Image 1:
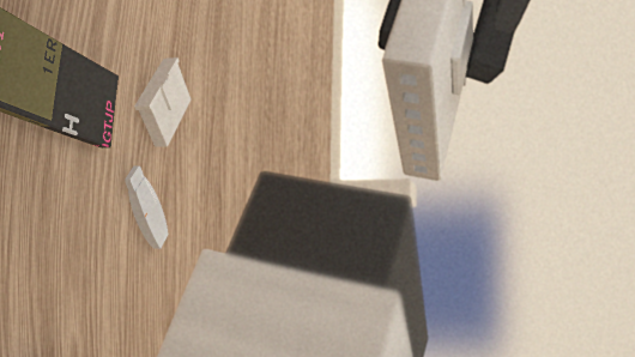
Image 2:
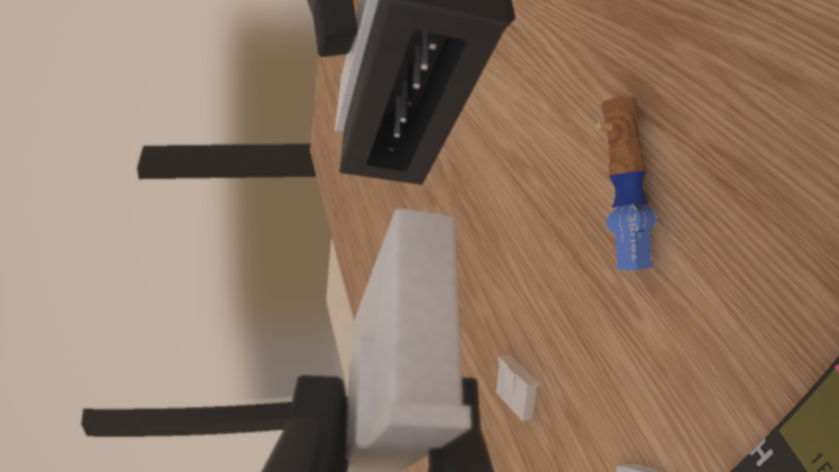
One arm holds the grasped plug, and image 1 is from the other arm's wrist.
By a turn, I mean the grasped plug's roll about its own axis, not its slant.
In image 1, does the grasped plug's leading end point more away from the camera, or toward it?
Toward
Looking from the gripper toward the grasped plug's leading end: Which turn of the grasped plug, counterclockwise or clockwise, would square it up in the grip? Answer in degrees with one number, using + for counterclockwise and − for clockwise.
16
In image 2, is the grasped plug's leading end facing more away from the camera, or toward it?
Away
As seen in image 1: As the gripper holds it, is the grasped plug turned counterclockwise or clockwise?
Counterclockwise
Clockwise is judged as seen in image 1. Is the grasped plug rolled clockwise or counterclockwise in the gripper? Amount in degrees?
16 degrees counterclockwise
